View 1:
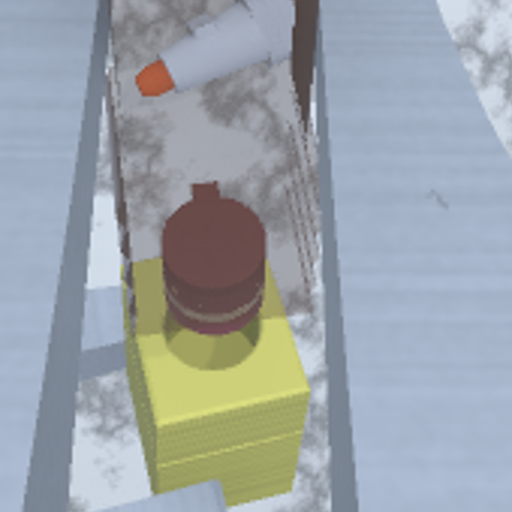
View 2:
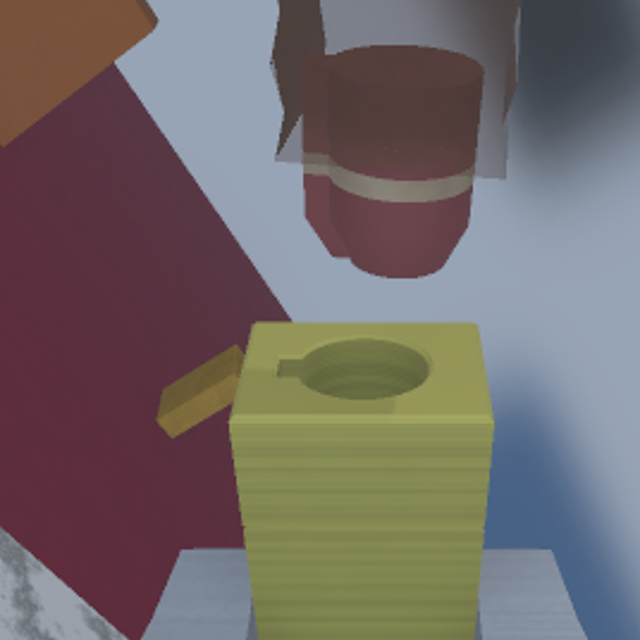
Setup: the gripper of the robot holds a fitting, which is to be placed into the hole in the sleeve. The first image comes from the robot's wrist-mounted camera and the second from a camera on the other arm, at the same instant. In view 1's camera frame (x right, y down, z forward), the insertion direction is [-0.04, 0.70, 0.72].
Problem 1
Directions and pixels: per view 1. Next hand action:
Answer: Swing the fitting's back end 3° away from the camera, pivoting on its tip. Roll it 6° counterclockwise, as seen from its back end. Move the fitting 2.4 mm away from the camera. Then push it straight in.

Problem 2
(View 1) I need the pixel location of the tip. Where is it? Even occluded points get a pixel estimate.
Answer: (214, 303)

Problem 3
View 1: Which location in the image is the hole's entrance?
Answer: (211, 323)

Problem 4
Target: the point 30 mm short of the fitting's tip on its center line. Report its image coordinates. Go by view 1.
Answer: (211, 97)

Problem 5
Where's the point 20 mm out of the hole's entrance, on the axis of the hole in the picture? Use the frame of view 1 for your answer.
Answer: (217, 201)

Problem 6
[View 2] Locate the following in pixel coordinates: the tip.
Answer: (397, 257)

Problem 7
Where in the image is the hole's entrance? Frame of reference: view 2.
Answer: (363, 364)

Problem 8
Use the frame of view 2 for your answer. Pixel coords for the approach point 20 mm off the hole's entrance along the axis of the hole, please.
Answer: (356, 31)

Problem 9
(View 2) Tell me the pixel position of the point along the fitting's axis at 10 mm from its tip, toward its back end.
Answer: (405, 81)

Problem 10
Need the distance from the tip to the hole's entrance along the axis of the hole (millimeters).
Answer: 7.8 mm

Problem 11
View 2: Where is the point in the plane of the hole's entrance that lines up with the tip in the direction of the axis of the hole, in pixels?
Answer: (396, 368)

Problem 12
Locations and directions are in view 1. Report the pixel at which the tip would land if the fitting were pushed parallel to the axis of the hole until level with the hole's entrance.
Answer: (212, 346)

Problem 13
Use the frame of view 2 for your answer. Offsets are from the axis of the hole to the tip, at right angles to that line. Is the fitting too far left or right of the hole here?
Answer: right

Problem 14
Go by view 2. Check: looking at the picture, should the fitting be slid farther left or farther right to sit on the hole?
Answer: Farther left
